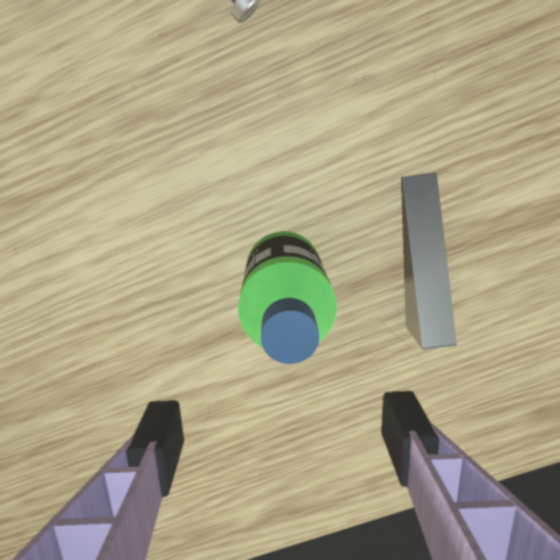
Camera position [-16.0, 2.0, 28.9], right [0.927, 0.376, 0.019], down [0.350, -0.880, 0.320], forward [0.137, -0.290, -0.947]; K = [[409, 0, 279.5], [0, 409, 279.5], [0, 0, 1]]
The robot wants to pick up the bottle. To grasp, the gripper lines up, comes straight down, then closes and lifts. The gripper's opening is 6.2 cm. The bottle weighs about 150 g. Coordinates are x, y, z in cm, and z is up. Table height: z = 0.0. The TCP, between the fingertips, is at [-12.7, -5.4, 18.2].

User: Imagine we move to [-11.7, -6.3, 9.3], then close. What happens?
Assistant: It's held firmly, and lifts cleanly.

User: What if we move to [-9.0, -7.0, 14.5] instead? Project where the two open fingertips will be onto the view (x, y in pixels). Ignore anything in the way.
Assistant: [272, 419] and [419, 413]

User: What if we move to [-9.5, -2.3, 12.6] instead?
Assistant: [303, 302] and [447, 297]

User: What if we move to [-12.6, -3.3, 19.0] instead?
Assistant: [200, 382] and [422, 373]

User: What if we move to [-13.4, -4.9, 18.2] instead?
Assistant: [165, 400] and [368, 391]
